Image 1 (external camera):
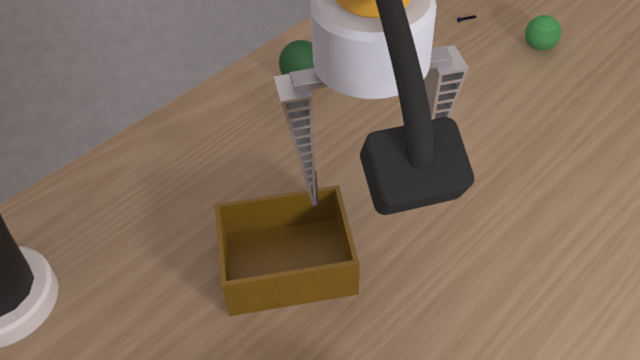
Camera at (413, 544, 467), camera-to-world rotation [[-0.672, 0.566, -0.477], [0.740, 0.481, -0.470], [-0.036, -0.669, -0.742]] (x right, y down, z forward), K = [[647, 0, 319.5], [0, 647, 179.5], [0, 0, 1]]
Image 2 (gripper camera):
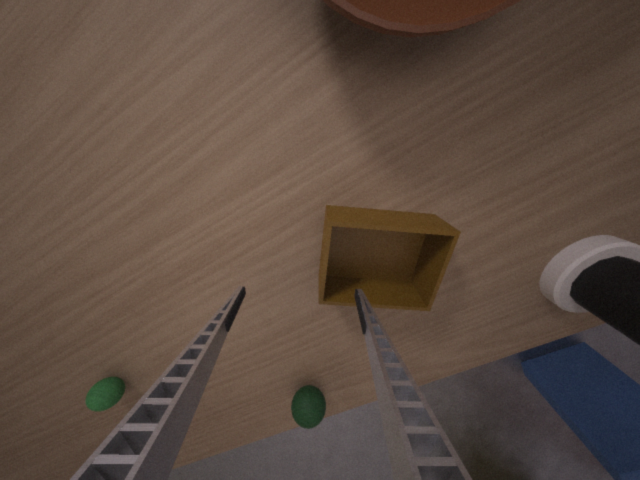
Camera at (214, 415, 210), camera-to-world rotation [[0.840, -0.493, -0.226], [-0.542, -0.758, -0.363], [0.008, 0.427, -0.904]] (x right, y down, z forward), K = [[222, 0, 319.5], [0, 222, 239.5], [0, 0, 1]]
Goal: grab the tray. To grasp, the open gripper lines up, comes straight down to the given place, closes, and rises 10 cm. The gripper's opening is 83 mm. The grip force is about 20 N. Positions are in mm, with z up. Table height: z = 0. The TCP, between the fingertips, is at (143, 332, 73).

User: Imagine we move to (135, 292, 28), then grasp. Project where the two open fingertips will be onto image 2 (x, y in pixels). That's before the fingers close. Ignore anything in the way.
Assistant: (278, 292) and (359, 294)

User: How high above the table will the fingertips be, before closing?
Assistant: 28 mm

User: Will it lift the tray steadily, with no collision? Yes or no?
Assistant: No
